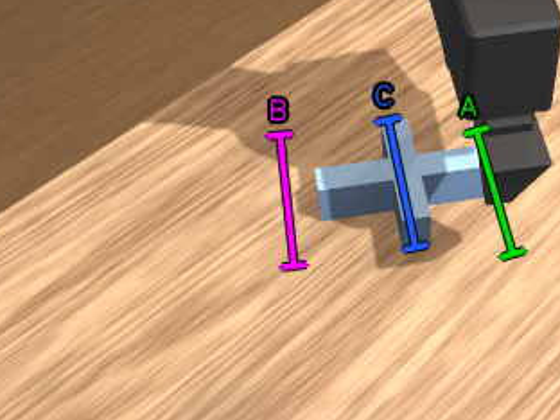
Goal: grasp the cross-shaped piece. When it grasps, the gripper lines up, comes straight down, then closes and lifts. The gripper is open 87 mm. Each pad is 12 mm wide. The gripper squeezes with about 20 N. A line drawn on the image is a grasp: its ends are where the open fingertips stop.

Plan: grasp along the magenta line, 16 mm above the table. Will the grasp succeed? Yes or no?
No
